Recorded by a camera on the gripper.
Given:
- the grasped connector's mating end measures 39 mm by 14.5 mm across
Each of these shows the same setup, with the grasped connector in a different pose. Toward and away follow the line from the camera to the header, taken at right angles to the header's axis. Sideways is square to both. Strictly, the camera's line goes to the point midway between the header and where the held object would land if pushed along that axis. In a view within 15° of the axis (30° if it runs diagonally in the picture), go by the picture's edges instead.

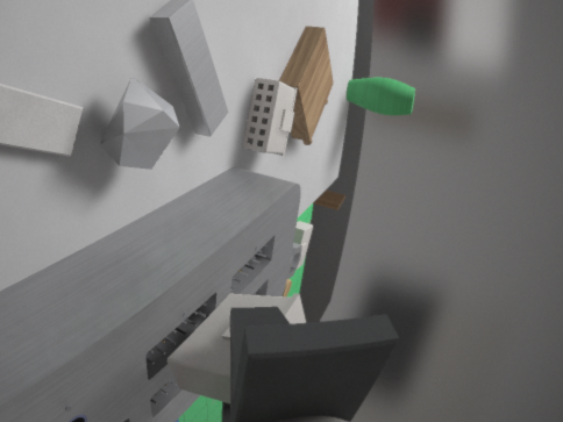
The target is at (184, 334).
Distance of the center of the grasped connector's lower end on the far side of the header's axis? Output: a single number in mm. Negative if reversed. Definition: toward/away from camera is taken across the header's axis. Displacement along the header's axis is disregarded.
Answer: 2
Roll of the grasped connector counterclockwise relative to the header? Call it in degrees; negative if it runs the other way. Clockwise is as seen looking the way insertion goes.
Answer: 2.0
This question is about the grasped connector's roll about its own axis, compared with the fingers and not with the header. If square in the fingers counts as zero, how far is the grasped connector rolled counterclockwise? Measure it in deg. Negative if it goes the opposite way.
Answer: -0.4
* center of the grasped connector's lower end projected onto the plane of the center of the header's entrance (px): (189, 330)
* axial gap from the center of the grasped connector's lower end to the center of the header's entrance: 8 mm

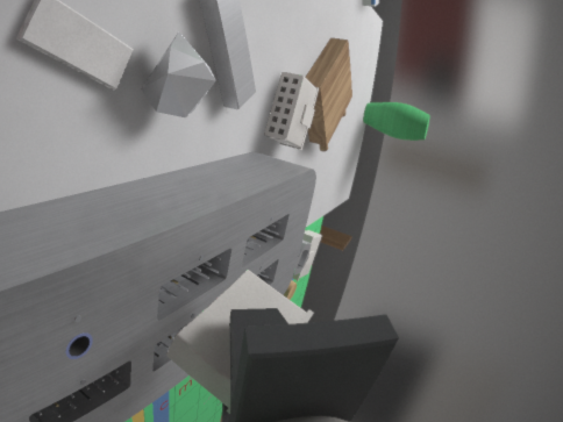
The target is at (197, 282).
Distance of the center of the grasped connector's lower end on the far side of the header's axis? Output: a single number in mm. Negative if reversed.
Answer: -5
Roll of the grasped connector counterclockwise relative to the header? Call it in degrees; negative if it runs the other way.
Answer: 8.7
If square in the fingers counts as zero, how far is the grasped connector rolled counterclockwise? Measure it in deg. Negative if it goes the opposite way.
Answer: 0.3
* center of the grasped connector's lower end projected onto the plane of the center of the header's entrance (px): (182, 295)
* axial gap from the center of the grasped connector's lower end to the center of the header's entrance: 12 mm

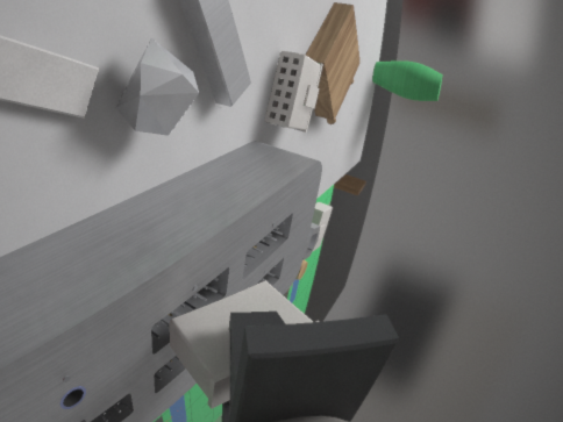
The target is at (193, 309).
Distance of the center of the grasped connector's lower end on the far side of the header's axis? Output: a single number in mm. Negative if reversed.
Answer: 6
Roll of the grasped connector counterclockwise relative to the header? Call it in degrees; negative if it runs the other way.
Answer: 0.0
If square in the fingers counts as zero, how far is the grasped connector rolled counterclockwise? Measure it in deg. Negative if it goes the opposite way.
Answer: -0.5
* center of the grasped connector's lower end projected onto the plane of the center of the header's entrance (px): (204, 304)
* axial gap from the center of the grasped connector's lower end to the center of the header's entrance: 7 mm

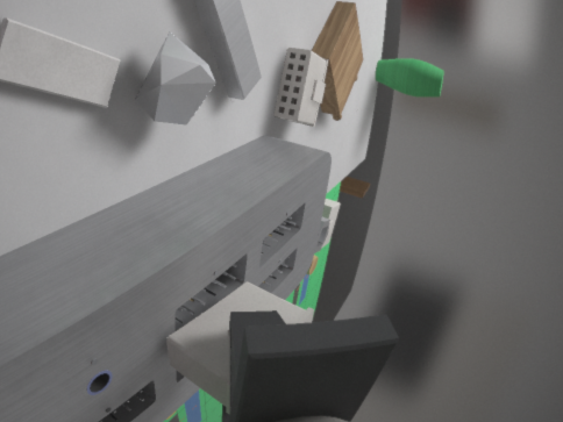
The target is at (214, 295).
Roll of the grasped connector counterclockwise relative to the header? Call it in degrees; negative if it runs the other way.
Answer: 0.0
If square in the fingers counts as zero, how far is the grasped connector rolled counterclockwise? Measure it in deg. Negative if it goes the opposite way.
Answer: 0.2
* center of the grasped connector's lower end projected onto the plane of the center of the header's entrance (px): (202, 317)
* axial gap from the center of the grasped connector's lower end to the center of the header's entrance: 3 mm

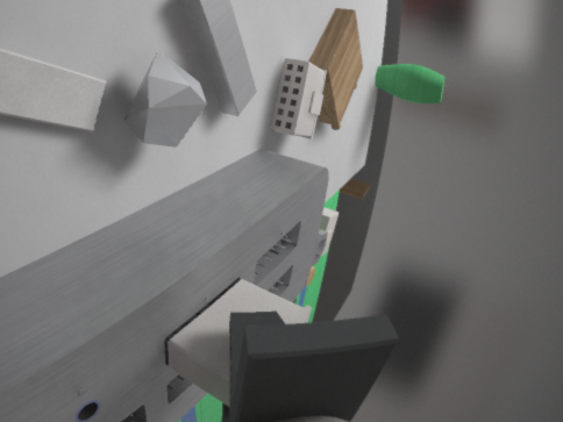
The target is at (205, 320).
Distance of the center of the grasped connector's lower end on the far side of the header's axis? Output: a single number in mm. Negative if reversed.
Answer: 0
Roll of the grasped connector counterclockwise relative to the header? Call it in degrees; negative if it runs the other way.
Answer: 0.0
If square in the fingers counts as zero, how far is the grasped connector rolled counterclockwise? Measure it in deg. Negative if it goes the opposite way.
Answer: 0.0
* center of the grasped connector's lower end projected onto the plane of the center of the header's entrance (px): (205, 320)
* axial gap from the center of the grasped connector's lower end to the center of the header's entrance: 1 mm

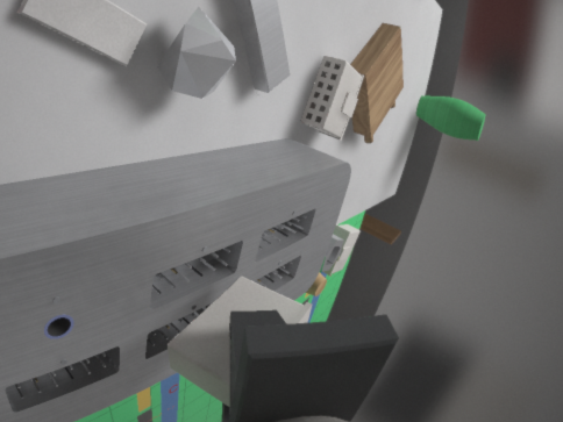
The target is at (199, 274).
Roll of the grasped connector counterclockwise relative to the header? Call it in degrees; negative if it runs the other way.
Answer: 10.6
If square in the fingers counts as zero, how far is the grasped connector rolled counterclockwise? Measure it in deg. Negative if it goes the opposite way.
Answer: 4.3
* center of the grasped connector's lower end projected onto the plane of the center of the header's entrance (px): (189, 304)
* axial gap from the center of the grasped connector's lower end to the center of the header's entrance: 10 mm

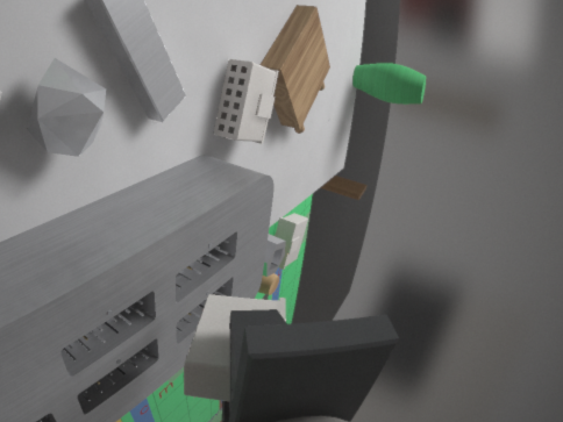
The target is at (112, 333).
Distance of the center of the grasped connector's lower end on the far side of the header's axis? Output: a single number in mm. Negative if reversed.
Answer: 9
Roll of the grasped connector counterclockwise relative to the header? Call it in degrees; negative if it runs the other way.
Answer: -10.6
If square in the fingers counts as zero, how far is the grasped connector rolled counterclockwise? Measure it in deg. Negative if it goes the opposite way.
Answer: -11.1
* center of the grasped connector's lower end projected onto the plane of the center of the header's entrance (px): (150, 310)
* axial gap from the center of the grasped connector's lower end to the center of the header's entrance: 22 mm

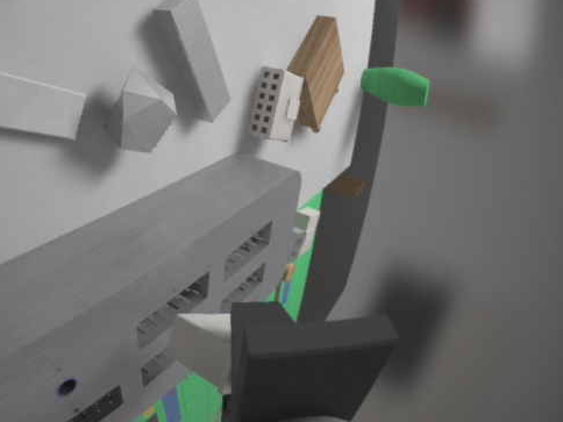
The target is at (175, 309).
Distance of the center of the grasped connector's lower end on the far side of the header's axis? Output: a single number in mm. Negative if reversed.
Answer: 0
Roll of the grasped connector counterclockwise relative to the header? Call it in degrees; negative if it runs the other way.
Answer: -31.4
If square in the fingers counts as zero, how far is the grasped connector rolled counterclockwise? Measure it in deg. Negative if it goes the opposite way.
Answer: -30.3
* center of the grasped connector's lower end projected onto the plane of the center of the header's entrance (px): (175, 309)
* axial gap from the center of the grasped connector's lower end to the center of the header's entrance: 17 mm
